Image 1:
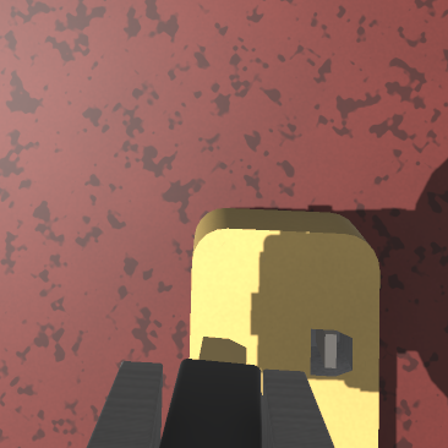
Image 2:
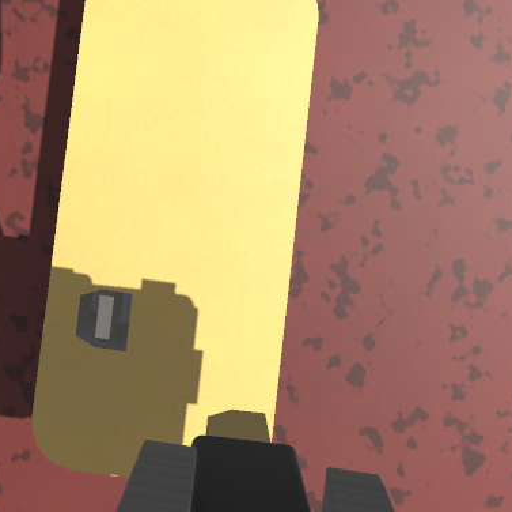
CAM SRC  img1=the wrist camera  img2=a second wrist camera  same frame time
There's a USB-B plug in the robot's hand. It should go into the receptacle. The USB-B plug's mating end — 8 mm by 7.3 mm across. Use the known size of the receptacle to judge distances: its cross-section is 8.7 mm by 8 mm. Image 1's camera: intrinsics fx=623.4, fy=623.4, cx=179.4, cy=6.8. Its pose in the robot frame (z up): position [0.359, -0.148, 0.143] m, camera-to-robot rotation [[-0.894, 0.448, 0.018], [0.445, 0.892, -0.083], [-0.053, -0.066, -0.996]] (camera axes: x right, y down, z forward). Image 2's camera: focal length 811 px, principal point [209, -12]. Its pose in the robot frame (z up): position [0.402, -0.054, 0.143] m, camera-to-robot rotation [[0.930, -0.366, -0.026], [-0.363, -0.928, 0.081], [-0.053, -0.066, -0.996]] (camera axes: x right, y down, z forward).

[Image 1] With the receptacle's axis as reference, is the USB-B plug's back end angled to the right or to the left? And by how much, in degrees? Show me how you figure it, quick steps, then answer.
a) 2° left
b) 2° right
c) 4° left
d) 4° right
Tip at [224, 362]
20 mm back along its center line: [215, 436]
If it were straight, that would be at [226, 436]
The difference has a component of 10.8 px to the left
At about 7.36 px/mm, that's 10.8 / 7.36 = 1.5 mm
Its back end leans asin(1.5 / 20) = 4° that way, so its tip points to the right
Final answer: c
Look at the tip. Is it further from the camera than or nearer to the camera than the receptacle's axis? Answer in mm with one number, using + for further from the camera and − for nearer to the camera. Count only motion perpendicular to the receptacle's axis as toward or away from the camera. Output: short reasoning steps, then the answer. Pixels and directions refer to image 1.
Image 1: tip at [224, 362], receptacle at [331, 353]
Image 2: tip at [233, 440], receptacle at [103, 318]
Let g be the gap along the axis, d the offset away from image 1's camera, and s the offset to the right in image 1
s ≈ -19.2 mm
In image 1 it looks -4.1 mm out along the axis: 0.45 g + 0.88 d + 0.14 s = -4.1
In image 2 it looks 4.7 mm out along the axis: 0.36 g - 0.76 d + 0.55 s = 4.7
Solving: g = 18.8 mm, d = -11.2 mm
Final answer: -11.2
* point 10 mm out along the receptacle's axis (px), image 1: [342, 380]
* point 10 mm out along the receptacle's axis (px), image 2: [90, 343]
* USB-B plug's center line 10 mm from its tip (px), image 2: [237, 483]
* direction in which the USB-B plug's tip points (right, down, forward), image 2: [-0.02, 0.06, 1.00]
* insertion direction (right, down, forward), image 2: [0.05, 0.07, 1.00]
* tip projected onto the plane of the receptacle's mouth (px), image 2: [236, 380]
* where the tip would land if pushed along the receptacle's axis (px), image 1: [222, 314]
